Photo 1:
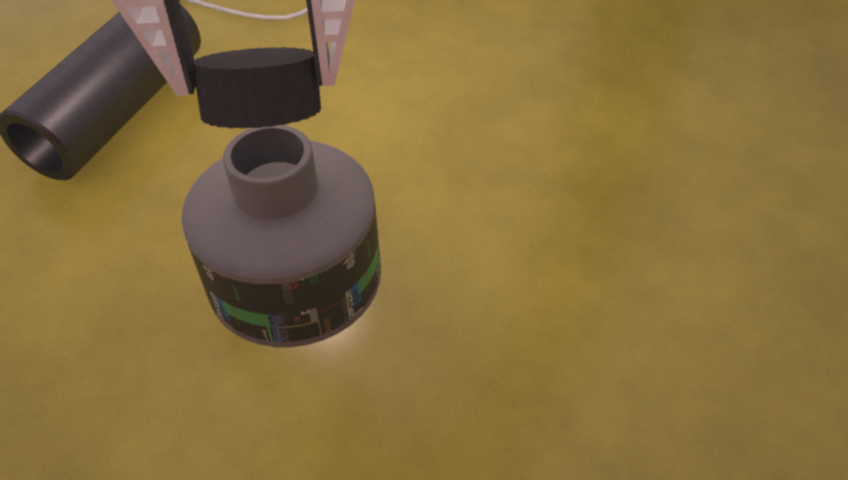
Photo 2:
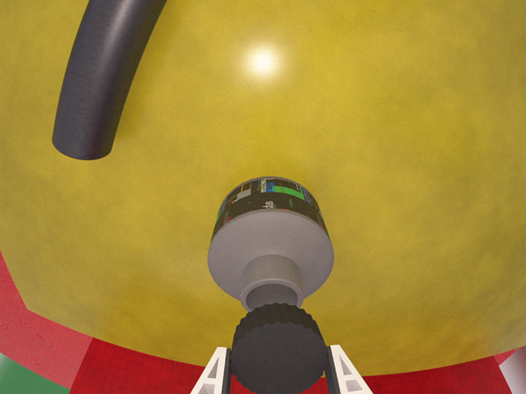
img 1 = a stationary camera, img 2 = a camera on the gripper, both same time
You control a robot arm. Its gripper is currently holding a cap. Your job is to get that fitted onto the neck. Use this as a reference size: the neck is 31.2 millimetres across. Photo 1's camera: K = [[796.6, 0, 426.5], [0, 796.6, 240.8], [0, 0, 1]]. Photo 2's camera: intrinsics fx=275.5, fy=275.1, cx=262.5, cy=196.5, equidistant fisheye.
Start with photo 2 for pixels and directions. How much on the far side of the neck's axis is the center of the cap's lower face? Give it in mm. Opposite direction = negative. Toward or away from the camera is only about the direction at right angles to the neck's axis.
4
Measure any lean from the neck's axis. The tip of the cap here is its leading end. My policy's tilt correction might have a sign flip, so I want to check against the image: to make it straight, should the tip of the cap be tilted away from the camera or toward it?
The tip should be tilted toward the camera.
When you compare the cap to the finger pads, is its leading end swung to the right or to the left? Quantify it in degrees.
Left, 1 degree
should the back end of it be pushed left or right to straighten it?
left
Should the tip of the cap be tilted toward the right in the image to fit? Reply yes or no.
yes
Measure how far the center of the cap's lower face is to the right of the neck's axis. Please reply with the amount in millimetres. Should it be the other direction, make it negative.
2
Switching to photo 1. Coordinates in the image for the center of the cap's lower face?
(261, 113)
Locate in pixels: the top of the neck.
(267, 152)
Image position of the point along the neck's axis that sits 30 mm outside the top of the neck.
(251, 83)
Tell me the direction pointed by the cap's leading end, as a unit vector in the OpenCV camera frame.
[0.04, 0.92, 0.39]
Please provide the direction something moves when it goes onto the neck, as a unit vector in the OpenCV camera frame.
[0.01, 0.65, 0.76]
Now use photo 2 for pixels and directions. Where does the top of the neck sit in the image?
(272, 301)
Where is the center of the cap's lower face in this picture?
(276, 340)
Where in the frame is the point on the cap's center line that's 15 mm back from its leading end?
(279, 359)
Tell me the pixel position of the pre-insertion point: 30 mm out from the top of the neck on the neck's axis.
(273, 353)
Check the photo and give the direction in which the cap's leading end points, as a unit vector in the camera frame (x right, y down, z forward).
[-0.01, -0.03, 1.00]
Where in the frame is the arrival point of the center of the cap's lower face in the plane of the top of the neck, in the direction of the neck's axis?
(275, 306)
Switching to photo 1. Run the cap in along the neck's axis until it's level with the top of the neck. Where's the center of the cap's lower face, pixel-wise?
(272, 159)
